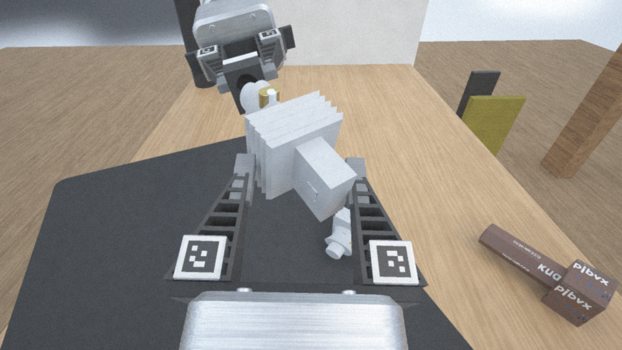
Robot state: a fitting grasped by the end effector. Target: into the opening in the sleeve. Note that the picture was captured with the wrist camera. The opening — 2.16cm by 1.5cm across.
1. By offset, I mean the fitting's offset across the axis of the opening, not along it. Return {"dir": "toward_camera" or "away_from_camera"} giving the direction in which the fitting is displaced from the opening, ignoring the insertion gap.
{"dir": "toward_camera"}
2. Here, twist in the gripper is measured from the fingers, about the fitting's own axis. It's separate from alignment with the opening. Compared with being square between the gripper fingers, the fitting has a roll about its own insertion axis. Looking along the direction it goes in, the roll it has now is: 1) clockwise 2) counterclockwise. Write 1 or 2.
1
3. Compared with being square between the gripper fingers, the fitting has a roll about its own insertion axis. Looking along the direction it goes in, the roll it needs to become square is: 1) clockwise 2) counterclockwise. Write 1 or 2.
2
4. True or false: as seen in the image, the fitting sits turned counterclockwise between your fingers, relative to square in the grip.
False
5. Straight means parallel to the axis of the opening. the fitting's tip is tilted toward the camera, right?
yes
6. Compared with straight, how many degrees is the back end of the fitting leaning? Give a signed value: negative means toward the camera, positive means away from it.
+14°
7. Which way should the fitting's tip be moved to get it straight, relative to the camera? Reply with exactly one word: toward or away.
away
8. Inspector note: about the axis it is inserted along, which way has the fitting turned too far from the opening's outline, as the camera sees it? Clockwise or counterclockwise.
clockwise
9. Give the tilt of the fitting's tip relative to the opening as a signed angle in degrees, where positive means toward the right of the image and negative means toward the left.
-21°
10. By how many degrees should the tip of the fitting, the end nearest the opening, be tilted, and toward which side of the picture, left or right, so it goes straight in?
21° to the right
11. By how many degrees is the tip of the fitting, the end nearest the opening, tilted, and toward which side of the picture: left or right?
21° to the left
